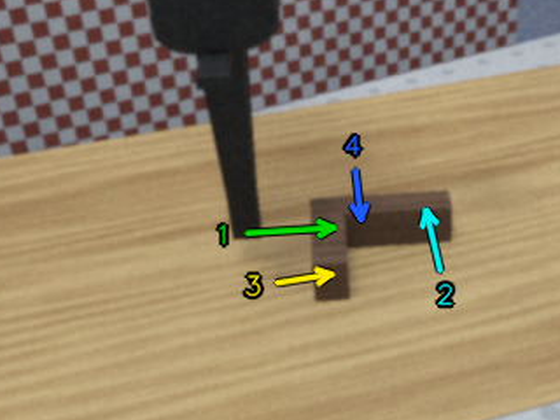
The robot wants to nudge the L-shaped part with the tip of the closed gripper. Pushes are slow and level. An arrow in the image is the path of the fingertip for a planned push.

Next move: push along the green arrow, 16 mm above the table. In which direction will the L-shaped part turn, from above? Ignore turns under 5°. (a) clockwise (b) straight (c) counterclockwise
b
